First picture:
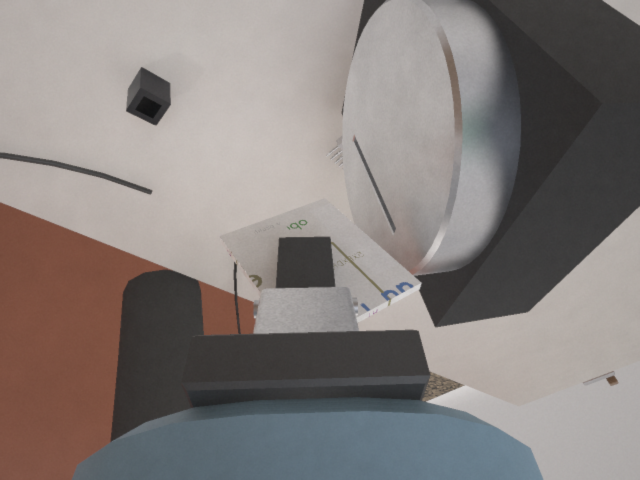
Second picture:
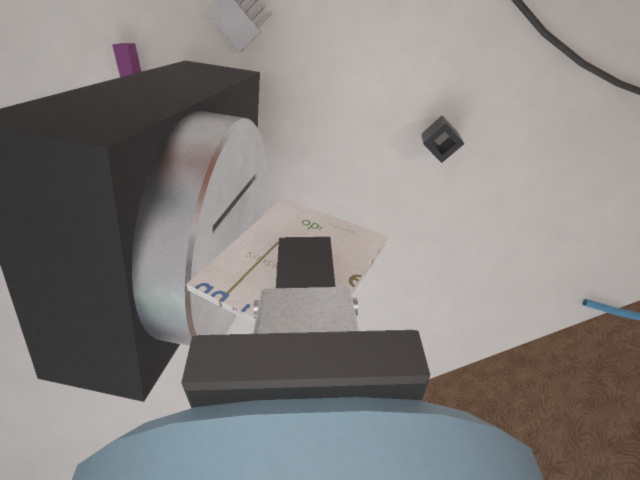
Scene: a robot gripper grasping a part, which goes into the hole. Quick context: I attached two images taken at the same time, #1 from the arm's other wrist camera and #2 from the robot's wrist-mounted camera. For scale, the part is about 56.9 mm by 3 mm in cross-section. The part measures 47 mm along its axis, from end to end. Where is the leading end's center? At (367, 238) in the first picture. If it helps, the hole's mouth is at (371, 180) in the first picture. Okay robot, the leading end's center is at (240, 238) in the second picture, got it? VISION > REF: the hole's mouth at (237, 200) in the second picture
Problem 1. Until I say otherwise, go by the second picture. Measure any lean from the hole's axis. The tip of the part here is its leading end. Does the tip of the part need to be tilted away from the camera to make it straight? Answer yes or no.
no
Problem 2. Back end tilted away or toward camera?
toward
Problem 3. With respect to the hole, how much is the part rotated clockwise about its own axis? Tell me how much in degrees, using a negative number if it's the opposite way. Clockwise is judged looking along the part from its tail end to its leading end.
-11.4
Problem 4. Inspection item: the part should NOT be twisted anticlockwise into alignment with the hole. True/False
True
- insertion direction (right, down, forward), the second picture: [-0.98, -0.18, 0.07]
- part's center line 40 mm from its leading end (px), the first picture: (274, 279)
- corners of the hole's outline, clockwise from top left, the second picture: (256, 173), (255, 180), (213, 234), (212, 226)
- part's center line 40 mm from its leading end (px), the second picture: (336, 279)
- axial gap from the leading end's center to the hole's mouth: 11.6 mm
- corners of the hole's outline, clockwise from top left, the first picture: (354, 135), (395, 228), (392, 234), (352, 141)
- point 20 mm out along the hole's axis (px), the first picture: (327, 183)
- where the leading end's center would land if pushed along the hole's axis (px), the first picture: (395, 235)
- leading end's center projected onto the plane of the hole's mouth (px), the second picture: (210, 232)
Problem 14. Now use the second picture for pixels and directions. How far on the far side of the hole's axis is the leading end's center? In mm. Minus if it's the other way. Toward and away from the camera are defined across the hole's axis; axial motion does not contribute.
-26.9
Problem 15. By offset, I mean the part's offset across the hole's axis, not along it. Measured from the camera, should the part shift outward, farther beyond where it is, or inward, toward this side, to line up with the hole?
Outward
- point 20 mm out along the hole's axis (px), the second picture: (282, 208)
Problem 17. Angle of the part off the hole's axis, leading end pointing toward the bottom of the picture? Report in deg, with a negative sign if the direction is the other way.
-10.2
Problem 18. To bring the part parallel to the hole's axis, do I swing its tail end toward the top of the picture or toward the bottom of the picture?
up
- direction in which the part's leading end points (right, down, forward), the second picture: [-0.87, -0.34, 0.35]
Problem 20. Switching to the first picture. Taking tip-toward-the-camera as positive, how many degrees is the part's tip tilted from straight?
-13.9 degrees
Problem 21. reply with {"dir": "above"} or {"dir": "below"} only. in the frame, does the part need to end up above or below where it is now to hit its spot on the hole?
{"dir": "above"}
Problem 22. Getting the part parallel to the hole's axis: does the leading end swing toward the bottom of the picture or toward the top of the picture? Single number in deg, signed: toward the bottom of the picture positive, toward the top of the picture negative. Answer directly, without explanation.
14.1
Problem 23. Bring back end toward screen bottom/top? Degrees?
Toward screen top, 14.1°
